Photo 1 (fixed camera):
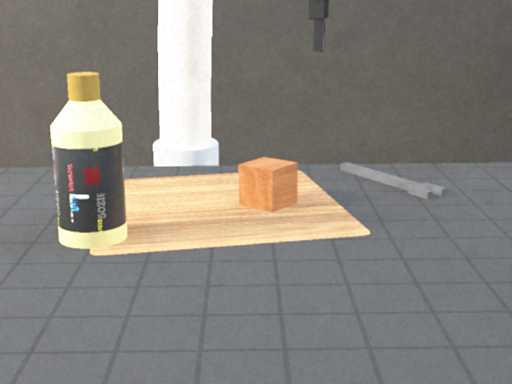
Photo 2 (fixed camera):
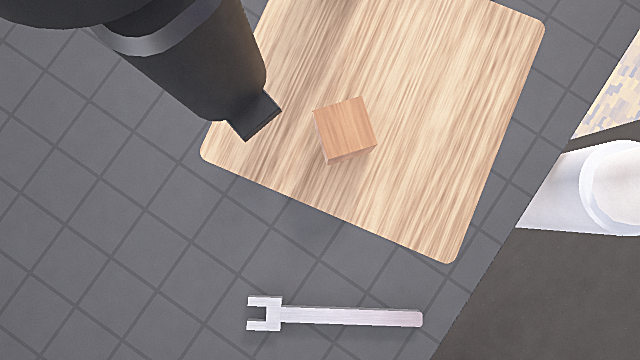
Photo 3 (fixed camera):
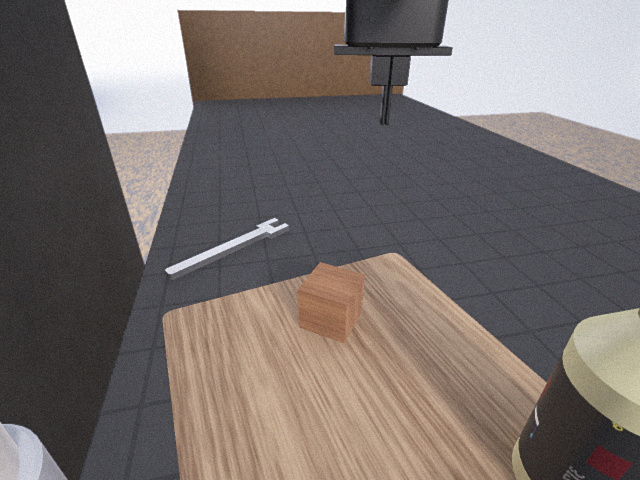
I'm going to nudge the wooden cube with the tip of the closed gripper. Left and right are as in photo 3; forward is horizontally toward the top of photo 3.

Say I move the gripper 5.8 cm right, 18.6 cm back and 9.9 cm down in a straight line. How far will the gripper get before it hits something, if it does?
About 20.5 cm
